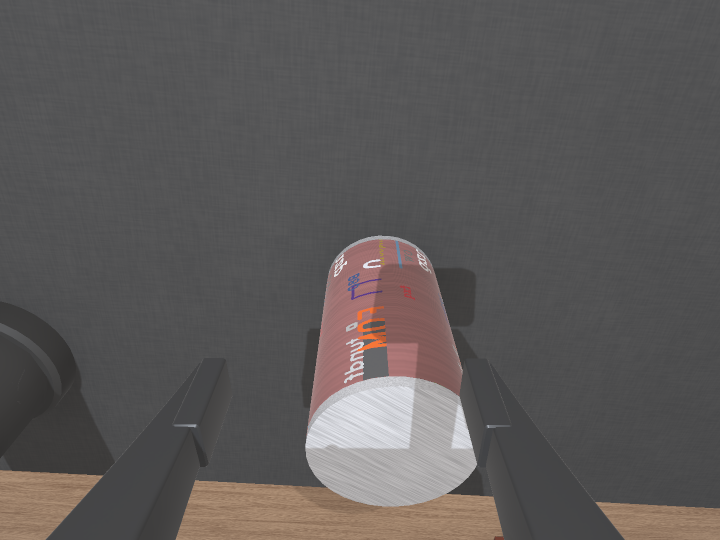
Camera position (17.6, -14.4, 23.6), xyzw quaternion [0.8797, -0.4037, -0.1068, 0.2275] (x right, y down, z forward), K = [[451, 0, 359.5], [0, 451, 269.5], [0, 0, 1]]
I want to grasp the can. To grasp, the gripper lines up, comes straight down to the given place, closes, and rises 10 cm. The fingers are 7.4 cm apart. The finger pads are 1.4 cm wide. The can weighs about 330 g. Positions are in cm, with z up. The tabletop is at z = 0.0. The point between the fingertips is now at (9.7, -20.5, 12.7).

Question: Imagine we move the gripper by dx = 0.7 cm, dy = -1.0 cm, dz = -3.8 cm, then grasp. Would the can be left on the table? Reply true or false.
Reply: true
